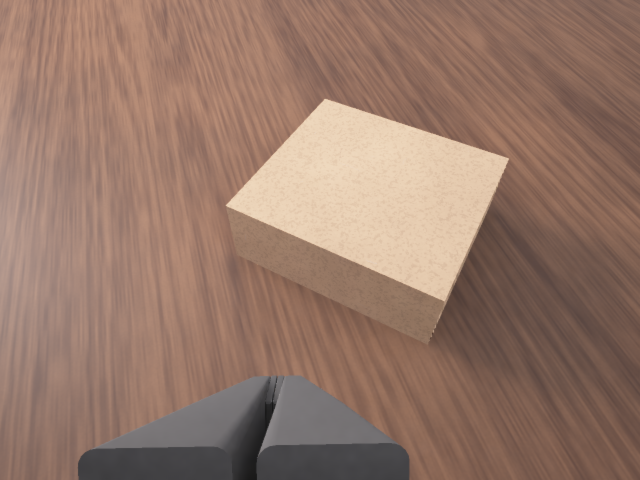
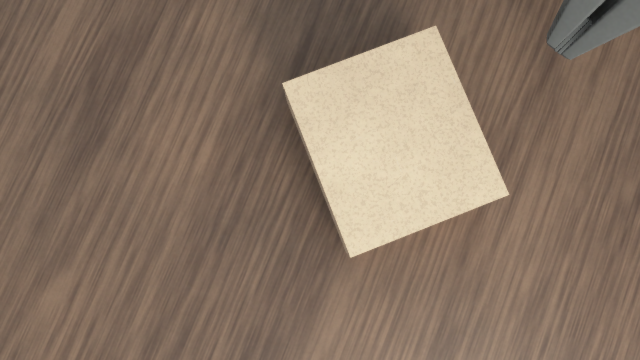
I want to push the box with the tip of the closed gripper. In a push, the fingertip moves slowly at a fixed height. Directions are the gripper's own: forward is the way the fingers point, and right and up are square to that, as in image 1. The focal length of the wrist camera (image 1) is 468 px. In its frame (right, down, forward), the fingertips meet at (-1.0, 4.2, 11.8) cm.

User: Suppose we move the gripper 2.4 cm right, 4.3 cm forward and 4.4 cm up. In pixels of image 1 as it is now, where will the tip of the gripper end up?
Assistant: (358, 220)

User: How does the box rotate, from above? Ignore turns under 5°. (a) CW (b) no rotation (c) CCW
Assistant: b
